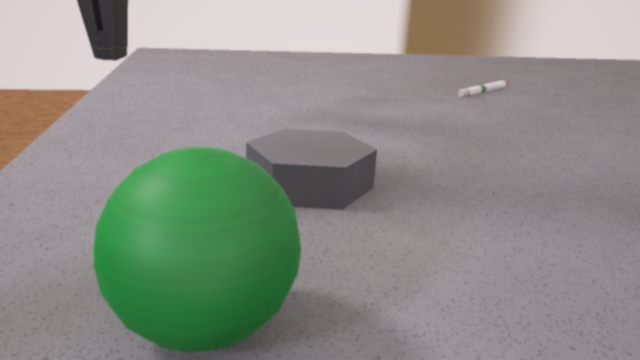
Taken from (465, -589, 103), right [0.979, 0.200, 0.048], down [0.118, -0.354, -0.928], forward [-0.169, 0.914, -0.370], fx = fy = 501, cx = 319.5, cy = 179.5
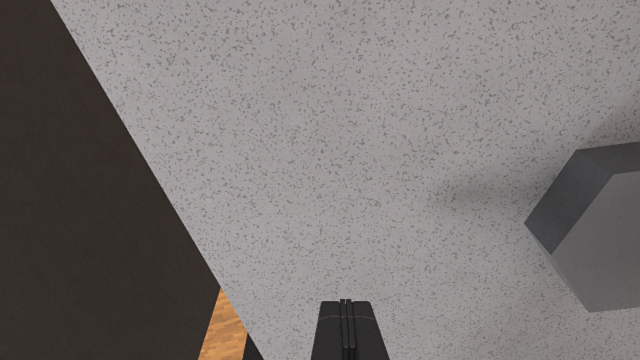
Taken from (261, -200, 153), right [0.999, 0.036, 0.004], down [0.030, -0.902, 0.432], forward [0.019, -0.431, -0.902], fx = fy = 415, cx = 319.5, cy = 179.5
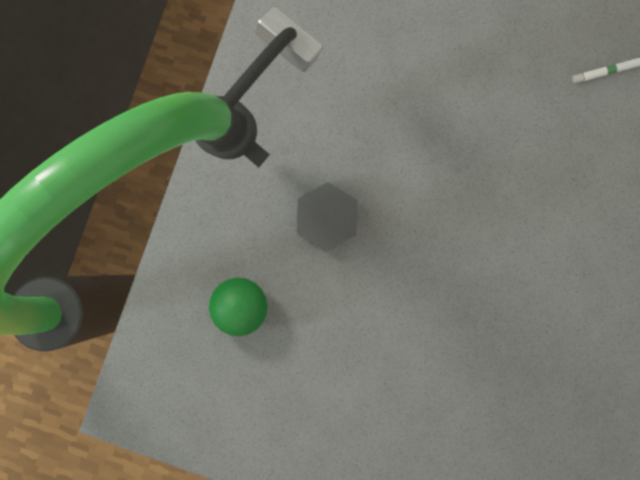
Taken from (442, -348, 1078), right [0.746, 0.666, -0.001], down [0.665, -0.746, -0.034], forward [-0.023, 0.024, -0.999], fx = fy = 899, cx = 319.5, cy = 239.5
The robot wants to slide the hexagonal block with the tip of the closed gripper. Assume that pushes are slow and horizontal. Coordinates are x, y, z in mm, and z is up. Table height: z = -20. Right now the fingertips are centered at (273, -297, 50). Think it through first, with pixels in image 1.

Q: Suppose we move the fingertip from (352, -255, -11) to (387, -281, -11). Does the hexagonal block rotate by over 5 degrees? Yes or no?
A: Center of mass: (310, 165)
Path: (252, 144) to (289, 161)
Looking along the push, its line passes 1 mm left of the center of mass.
That leaves almost no lever to turn it.
Answer: No
